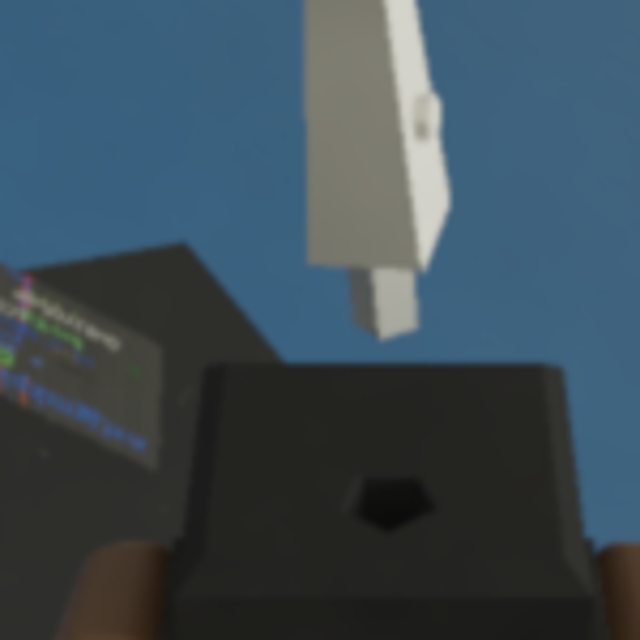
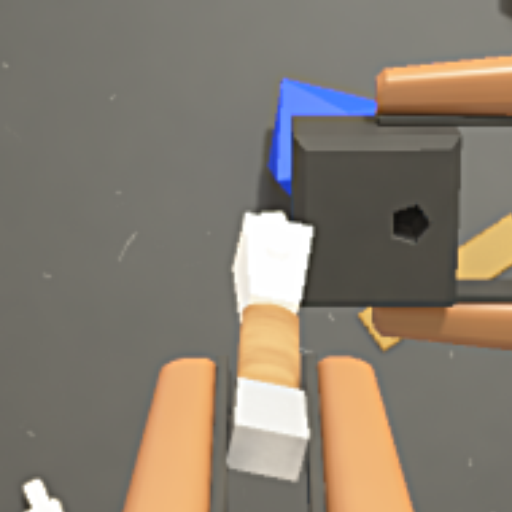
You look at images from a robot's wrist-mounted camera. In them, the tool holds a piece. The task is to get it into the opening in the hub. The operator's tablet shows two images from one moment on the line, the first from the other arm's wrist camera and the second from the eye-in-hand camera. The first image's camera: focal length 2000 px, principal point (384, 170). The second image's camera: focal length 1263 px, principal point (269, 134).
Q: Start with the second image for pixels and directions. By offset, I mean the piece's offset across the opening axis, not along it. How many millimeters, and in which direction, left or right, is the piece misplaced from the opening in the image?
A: 21.3 mm, left
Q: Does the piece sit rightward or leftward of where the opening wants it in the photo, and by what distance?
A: Leftward, 21.3 mm
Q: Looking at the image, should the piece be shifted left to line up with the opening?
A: No
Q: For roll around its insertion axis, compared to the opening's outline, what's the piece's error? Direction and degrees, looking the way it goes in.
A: Clockwise 12.9°
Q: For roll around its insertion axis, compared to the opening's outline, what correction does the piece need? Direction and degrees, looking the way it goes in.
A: Counterclockwise 12.9°
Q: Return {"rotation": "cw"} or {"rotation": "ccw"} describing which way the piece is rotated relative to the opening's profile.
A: {"rotation": "cw"}
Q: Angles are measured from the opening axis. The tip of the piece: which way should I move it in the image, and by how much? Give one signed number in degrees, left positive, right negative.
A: 1.9°
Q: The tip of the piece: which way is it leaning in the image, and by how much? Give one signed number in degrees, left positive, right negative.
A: -1.9°
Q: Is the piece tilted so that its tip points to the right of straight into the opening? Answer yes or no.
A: yes
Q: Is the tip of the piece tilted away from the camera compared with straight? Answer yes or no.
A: no
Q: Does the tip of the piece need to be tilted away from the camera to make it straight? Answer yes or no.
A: yes
